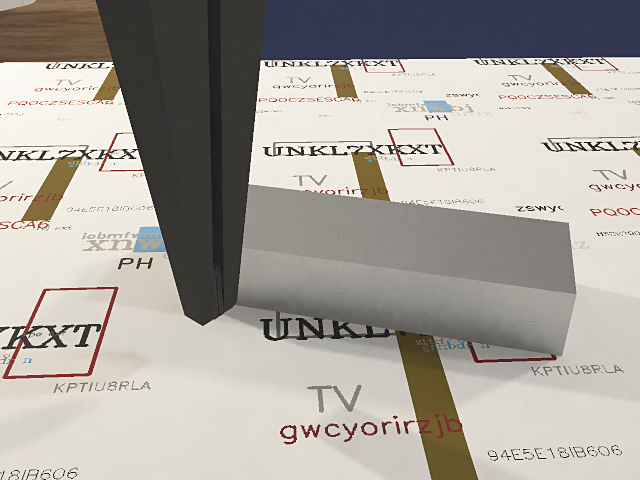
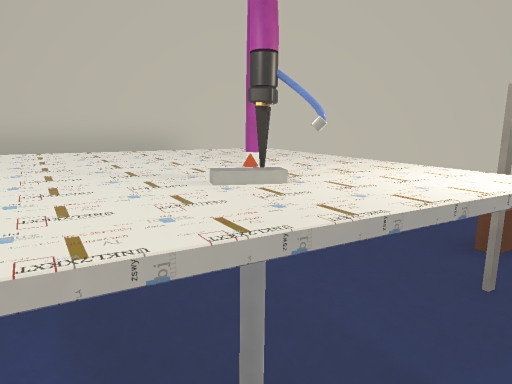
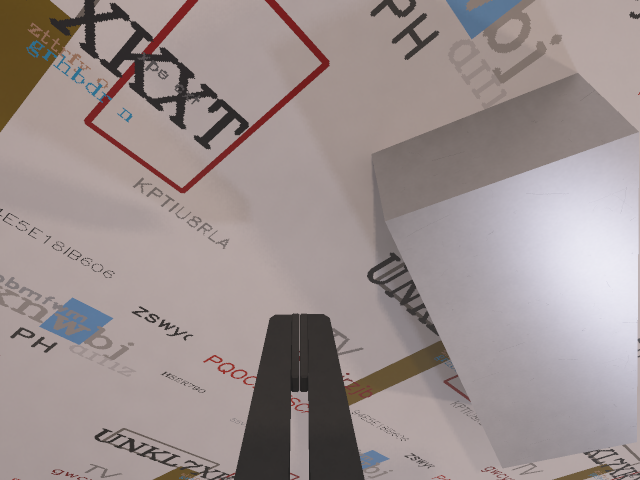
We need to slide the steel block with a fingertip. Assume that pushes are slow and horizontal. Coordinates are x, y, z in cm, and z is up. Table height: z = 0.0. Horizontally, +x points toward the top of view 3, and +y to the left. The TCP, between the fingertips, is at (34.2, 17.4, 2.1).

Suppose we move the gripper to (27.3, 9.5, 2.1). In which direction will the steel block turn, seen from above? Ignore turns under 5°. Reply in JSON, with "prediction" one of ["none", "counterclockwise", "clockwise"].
{"prediction": "counterclockwise"}

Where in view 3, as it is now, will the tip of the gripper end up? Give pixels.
(517, 430)

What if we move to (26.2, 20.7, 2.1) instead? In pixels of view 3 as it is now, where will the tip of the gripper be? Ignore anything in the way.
(219, 452)

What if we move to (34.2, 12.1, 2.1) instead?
(495, 316)
